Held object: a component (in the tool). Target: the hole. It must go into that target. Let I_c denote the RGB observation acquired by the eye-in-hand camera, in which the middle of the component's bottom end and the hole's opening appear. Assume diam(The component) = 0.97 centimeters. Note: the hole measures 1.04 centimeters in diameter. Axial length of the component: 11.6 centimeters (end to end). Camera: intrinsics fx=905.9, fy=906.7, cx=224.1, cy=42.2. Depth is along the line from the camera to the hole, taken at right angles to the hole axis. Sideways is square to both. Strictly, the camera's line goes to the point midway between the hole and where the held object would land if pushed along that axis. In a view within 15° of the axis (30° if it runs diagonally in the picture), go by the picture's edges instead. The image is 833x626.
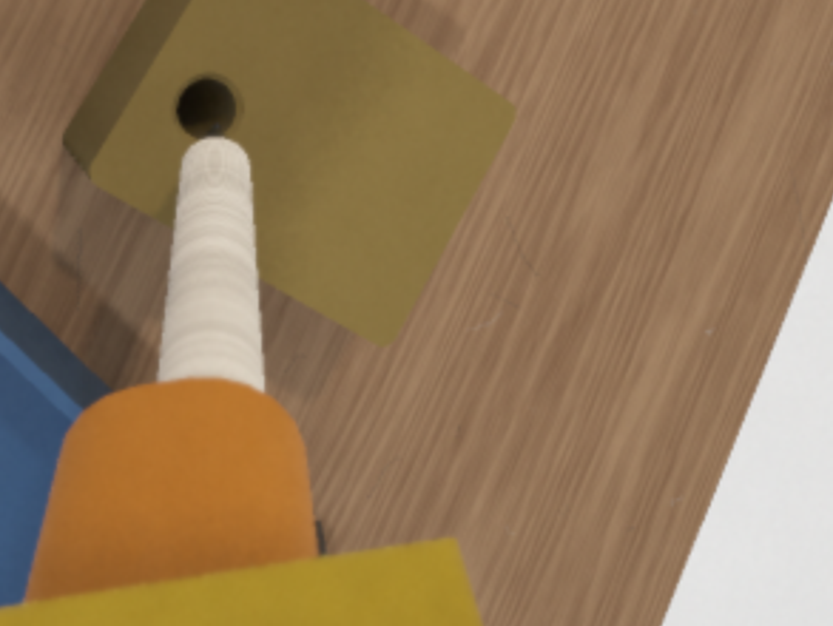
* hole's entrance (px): [208, 110]
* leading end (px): [216, 126]
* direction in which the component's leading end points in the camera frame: [0.00, -0.27, 0.96]
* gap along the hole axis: 7.9 mm
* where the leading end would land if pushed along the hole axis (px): [203, 120]
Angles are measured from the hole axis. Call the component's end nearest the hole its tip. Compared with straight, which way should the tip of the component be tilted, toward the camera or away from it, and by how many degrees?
Toward the camera, 10°
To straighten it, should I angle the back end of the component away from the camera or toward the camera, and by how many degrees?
Away from the camera, 10 degrees
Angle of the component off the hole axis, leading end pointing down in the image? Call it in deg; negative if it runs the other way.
-19
